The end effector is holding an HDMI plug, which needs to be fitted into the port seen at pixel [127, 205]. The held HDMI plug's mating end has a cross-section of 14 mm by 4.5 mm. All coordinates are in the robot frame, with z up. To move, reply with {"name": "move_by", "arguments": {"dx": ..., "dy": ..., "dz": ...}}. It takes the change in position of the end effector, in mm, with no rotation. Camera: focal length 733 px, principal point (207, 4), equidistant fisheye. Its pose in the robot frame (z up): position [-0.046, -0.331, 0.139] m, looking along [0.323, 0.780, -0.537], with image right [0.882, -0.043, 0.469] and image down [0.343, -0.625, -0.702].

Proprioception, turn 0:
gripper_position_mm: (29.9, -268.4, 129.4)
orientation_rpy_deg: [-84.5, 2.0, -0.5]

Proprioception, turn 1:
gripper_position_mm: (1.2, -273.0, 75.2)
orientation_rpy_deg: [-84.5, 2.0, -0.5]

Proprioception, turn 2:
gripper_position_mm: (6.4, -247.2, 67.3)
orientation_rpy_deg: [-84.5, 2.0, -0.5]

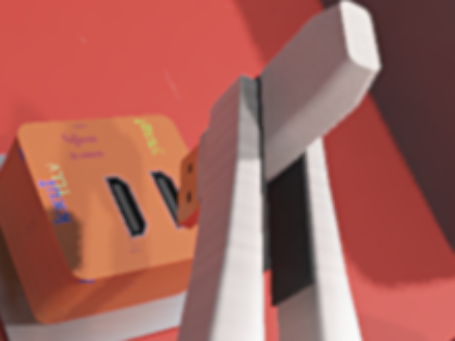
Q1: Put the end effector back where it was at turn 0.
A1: {"name": "move_by", "arguments": {"dx": 23.5, "dy": -21.2, "dz": 62.1}}

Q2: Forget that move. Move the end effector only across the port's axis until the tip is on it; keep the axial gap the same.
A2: {"name": "move_by", "arguments": {"dx": -5.3, "dy": 7.2, "dz": 0.0}}
